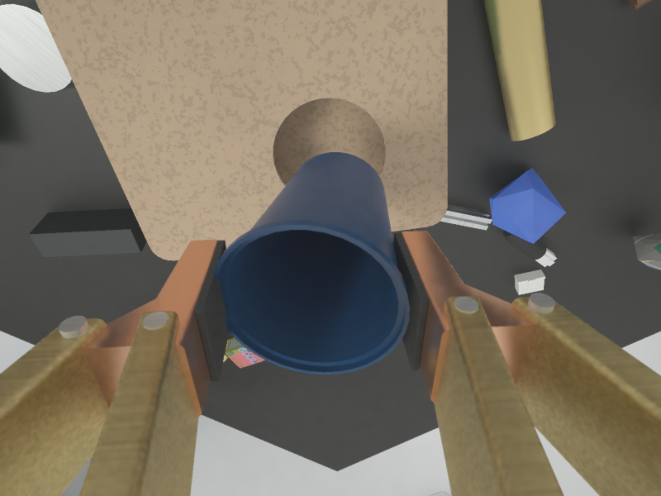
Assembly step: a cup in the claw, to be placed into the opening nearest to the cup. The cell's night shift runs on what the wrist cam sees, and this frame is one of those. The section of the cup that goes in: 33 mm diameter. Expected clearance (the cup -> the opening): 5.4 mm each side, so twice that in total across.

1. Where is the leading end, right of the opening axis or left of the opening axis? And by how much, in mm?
right, 2.7 mm
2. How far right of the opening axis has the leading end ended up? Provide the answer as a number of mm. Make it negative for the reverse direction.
2.7
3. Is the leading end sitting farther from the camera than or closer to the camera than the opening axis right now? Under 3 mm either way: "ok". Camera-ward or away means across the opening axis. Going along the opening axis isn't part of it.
farther
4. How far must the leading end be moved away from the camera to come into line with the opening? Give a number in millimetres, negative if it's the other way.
-6.4
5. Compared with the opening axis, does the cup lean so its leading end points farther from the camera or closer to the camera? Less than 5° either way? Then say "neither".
neither
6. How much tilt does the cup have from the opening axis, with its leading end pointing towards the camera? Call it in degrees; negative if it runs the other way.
2
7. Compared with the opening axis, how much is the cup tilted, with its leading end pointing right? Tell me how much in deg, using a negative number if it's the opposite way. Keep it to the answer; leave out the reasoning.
8
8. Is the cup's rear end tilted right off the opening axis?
no
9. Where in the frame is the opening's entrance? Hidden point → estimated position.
[329, 156]
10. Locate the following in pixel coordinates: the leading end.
[337, 196]
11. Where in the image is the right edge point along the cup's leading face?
[385, 198]
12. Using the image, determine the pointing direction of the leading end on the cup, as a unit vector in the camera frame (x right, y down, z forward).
[0.14, -0.57, 0.81]
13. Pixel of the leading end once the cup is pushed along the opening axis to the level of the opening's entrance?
[336, 171]
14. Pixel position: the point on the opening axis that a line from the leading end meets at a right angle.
[329, 180]
